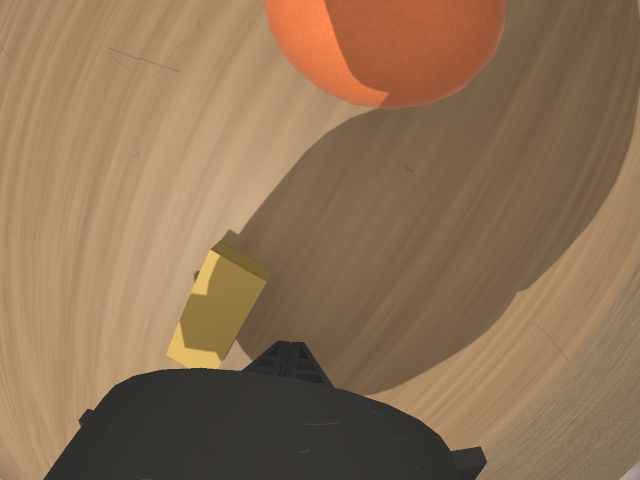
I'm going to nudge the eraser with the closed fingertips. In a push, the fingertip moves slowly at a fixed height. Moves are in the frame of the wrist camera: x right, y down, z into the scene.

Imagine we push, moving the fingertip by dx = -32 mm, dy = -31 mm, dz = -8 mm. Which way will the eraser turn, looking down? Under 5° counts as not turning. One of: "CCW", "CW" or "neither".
CCW
